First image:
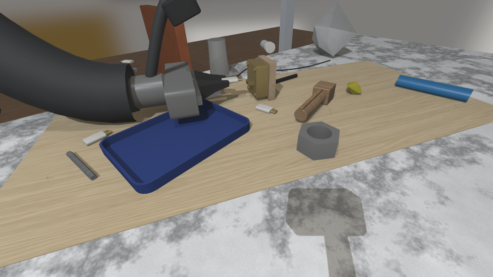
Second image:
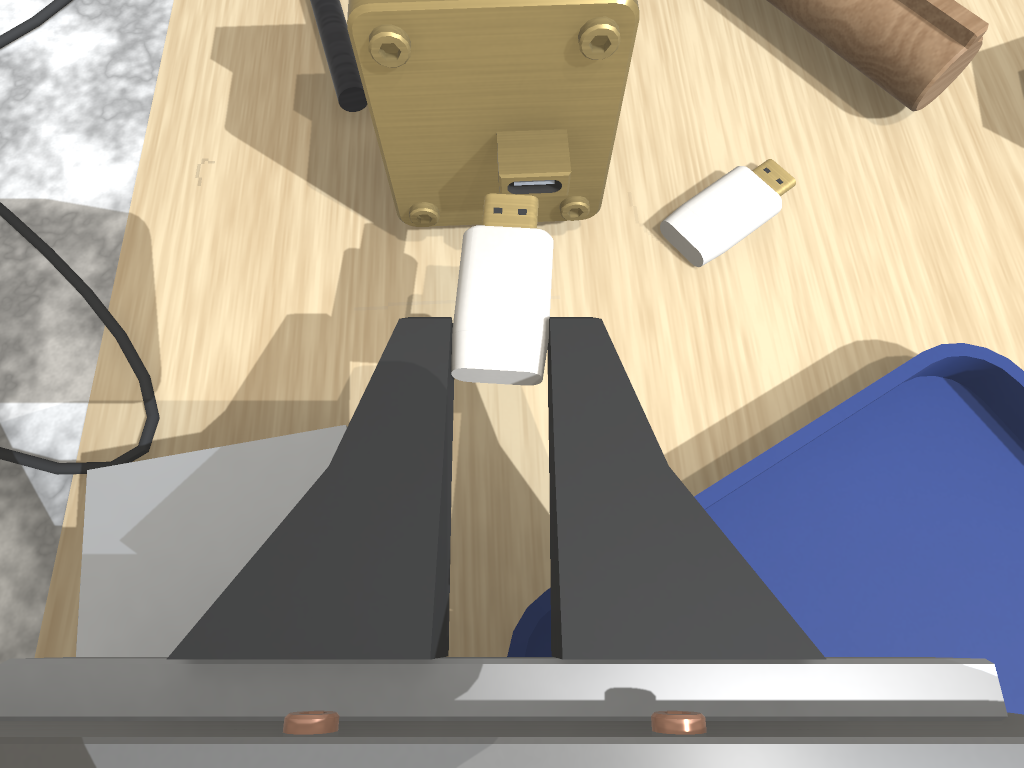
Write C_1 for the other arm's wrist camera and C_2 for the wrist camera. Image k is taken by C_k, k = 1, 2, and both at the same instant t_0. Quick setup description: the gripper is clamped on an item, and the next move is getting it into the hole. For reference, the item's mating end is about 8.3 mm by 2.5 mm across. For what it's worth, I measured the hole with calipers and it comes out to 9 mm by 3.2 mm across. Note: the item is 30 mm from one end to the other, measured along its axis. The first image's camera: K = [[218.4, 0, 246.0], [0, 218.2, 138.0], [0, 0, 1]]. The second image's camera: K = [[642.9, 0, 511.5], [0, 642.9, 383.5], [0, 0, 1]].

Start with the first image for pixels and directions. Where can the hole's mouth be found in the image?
(247, 82)

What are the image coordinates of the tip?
(242, 78)

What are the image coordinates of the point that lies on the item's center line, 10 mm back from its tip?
(235, 79)

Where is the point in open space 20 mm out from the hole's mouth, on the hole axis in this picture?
(234, 84)

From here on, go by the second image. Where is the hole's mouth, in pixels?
(534, 187)

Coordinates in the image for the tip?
(511, 198)

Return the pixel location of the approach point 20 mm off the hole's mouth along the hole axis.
(543, 293)

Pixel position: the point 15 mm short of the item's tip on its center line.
(504, 283)

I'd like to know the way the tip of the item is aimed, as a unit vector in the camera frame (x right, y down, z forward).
[0.07, -0.92, 0.38]

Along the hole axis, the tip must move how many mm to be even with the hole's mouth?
6 mm

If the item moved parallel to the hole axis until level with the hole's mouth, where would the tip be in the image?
(509, 166)

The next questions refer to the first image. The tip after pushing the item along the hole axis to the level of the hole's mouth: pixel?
(246, 78)

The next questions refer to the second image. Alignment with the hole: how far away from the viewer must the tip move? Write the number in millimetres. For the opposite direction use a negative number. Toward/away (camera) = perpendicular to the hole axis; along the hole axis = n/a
5

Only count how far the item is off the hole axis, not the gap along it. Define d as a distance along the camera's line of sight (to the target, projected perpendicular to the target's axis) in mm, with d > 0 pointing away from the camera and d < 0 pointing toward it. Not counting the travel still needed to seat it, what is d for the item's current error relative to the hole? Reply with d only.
-5

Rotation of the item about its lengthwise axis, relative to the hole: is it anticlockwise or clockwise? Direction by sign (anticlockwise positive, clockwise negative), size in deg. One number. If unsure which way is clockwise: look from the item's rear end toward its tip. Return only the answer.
0

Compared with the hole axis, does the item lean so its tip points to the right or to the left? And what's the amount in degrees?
7° right

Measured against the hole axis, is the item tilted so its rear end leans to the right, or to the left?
Left

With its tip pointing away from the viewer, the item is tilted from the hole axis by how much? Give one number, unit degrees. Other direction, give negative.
1

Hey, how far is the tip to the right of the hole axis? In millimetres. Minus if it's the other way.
-4

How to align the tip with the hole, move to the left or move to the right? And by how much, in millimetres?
4 mm right
